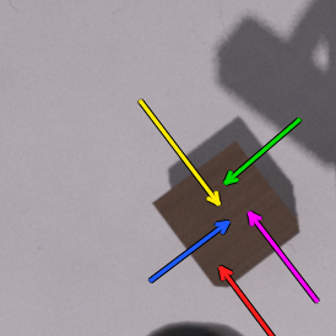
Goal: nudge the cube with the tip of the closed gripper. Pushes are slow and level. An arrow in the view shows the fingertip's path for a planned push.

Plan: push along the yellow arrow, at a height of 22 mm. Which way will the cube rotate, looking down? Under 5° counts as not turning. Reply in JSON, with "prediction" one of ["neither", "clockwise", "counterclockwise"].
{"prediction": "neither"}
